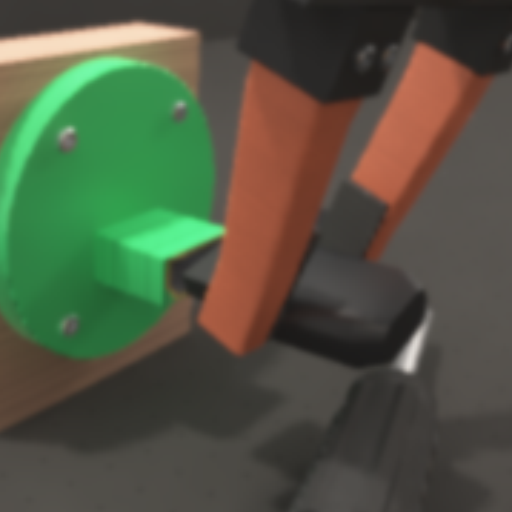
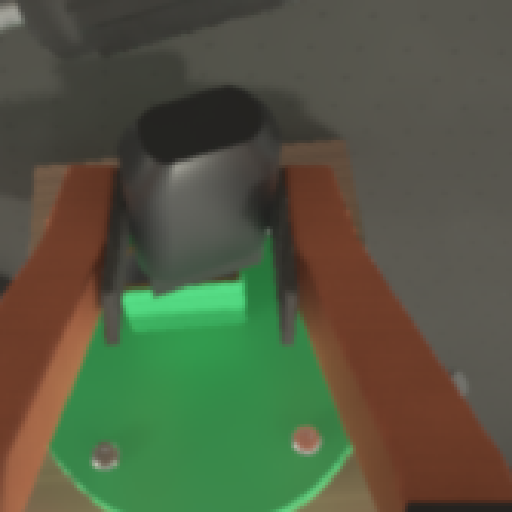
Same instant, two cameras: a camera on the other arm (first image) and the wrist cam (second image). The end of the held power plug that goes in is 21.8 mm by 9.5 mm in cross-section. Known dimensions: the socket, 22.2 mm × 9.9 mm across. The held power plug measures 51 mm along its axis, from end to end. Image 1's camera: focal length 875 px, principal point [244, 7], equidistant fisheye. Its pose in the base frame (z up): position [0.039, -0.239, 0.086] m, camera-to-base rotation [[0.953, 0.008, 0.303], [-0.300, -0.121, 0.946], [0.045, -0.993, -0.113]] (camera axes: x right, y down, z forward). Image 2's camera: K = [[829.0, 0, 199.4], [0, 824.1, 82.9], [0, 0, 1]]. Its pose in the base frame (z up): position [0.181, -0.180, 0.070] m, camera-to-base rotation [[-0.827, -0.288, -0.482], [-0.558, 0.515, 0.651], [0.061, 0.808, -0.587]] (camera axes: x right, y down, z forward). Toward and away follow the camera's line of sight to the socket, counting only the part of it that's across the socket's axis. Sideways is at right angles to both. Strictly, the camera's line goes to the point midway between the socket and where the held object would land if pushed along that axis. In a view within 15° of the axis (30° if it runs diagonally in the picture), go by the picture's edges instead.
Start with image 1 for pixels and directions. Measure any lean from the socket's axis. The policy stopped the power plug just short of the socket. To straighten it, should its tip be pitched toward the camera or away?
Its tip should be pitched toward the camera.
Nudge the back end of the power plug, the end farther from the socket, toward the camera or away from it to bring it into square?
Away from it
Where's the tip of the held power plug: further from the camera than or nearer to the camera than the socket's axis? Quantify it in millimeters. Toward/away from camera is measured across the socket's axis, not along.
6 mm nearer
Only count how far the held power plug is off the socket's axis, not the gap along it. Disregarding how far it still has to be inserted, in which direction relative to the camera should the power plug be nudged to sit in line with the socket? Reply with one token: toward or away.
away
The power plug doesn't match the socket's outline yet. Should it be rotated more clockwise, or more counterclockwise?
It should be rotated more clockwise.
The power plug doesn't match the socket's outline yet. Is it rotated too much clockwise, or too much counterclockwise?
It's rotated too much counterclockwise.
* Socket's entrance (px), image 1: [197, 267]
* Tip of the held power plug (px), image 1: [214, 266]
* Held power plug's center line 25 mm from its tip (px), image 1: [302, 294]
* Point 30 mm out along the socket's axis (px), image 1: [302, 301]
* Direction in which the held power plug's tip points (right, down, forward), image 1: [-0.78, -0.08, 0.62]
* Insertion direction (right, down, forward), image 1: [-0.82, -0.10, 0.56]
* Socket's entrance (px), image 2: [179, 258]
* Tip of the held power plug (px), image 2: [199, 259]
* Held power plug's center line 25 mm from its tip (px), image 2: [199, 202]
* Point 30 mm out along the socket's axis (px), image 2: [164, 189]
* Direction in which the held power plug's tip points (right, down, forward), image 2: [0.00, 0.57, 0.82]
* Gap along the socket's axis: 8 mm
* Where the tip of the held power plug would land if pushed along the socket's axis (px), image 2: [202, 276]
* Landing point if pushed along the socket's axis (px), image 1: [186, 257]
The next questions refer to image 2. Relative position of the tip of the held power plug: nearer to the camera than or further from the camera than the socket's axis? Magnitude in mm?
5 mm nearer
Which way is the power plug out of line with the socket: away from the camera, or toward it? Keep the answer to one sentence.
It is out of line toward the camera.
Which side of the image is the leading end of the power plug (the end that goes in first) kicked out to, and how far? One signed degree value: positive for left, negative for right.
3.6°
